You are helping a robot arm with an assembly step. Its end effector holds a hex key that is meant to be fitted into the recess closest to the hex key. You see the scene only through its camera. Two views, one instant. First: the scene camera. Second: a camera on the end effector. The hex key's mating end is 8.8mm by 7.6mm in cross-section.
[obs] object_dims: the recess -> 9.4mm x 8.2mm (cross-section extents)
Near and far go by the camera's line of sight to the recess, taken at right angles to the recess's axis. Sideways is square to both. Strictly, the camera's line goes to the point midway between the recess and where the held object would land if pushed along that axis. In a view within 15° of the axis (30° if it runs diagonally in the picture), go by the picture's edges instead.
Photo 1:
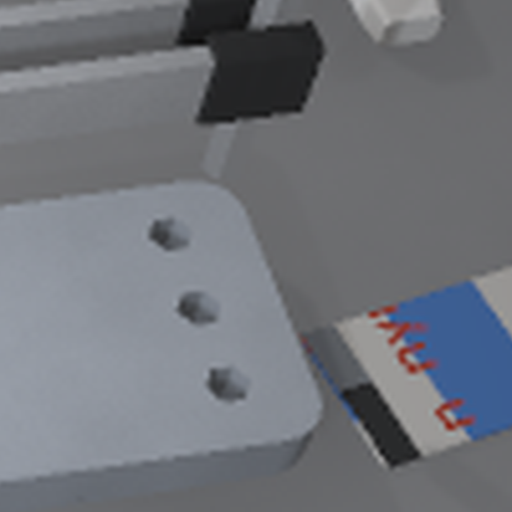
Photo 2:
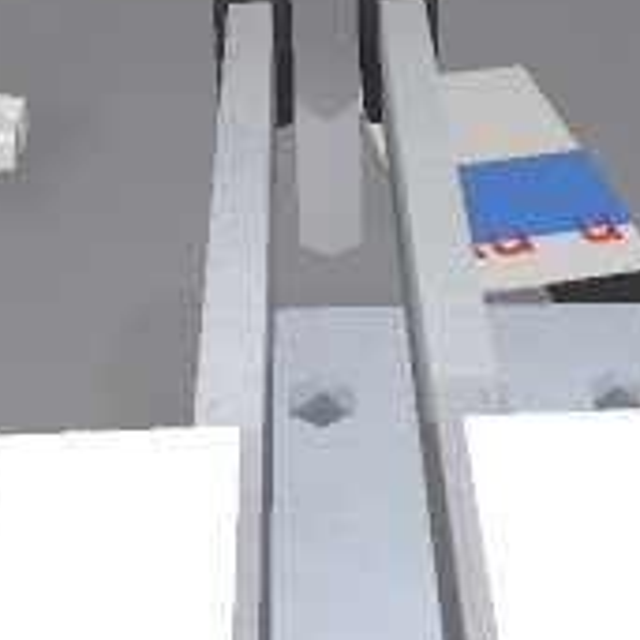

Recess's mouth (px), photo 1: (170, 234)
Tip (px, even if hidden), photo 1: (221, 167)
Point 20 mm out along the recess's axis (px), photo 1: (194, 169)
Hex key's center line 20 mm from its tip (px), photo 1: (246, 95)
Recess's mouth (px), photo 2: (321, 399)
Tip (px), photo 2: (330, 236)
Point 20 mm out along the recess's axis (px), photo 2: (321, 270)
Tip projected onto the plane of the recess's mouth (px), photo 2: (330, 371)
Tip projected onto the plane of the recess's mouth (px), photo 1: (195, 235)
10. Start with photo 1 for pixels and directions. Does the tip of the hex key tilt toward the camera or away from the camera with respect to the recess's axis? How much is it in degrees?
1 degree toward
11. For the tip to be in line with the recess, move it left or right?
Left
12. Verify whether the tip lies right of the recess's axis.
Yes
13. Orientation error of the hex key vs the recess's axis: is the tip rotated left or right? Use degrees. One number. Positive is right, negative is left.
+1
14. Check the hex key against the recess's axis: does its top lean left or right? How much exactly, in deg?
1 degree left
